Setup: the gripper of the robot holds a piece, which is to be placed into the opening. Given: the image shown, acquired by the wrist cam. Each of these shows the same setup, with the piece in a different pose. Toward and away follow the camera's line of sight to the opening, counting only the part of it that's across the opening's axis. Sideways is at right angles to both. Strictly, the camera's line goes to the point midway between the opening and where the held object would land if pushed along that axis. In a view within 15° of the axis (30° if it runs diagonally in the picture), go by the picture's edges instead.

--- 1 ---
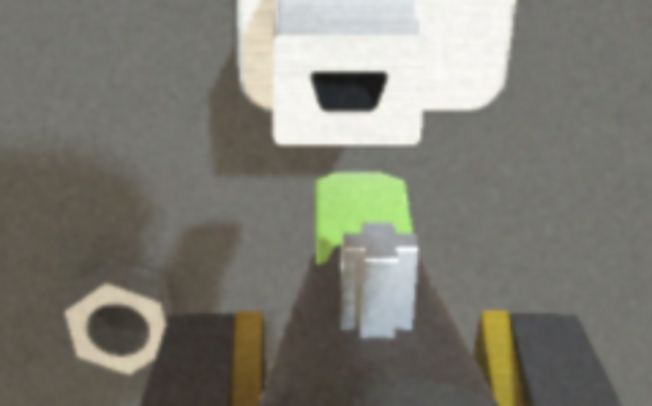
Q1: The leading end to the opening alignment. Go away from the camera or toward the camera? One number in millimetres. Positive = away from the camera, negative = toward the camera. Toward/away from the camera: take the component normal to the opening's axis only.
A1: 0.0
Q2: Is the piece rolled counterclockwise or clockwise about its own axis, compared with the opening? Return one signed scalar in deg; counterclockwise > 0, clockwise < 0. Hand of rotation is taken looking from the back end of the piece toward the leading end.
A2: 0
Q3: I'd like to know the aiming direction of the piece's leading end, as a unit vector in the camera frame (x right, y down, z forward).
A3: [0.00, -0.63, 0.77]

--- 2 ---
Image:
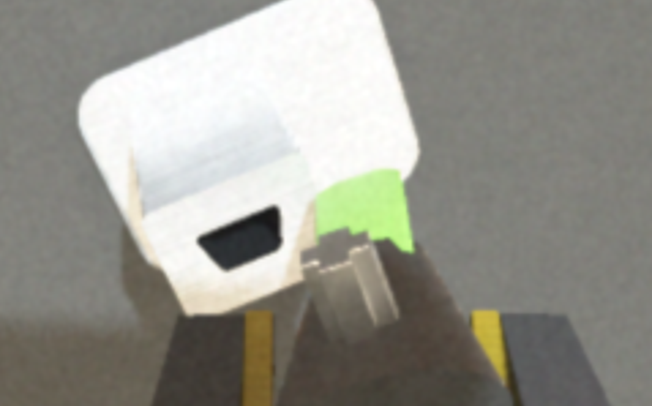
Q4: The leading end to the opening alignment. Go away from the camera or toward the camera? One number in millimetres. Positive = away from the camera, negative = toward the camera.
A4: 0.8
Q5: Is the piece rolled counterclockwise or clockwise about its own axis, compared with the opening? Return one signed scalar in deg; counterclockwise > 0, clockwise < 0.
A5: 0
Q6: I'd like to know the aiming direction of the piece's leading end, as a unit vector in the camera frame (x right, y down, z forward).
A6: [0.00, -0.63, 0.77]

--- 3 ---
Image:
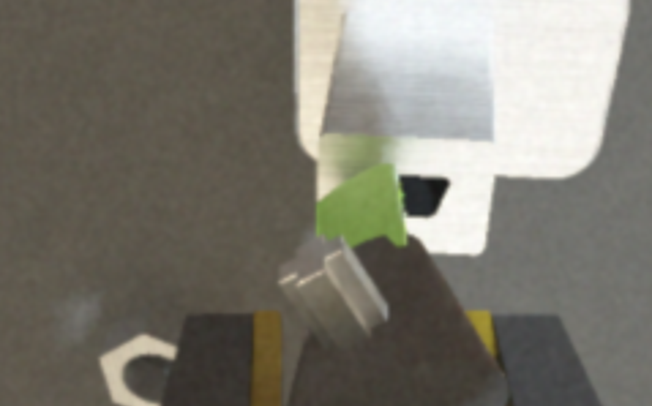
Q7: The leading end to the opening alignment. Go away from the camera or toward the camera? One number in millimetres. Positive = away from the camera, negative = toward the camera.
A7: 1.2
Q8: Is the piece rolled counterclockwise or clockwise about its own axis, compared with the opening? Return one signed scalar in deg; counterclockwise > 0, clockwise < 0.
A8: 31
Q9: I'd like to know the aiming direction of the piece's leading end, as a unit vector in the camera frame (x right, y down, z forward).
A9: [0.00, -0.63, 0.77]
